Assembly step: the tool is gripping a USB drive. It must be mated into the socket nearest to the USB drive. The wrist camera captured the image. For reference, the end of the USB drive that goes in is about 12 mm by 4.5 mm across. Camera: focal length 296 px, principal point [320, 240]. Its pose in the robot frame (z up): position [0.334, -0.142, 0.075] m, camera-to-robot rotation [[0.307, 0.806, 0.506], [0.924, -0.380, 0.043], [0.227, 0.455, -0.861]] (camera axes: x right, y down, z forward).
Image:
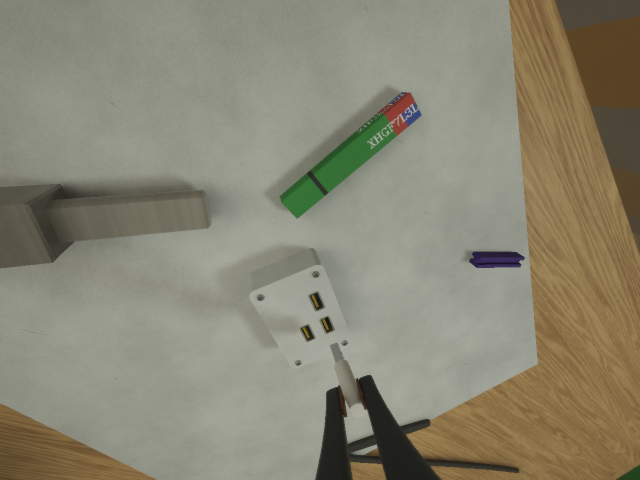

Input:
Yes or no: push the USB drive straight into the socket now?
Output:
Yes. It's lined up and straight, so push it straight in.
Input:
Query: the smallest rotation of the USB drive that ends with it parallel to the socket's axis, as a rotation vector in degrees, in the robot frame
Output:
[0, 0, 0]
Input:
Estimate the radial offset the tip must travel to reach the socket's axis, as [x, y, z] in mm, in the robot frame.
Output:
[0.0, -0.1, 0.0]
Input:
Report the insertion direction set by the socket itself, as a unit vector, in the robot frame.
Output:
[0.00, 0.00, -1.00]
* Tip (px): [336, 350]
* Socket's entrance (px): [327, 324]
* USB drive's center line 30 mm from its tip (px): [354, 400]
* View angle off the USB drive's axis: 51 degrees
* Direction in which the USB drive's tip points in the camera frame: [-0.23, -0.46, 0.86]
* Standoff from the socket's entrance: 20 mm
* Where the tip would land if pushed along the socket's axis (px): [327, 324]
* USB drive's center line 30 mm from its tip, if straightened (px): [354, 400]
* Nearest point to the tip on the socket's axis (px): [336, 350]
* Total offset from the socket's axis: 0 mm
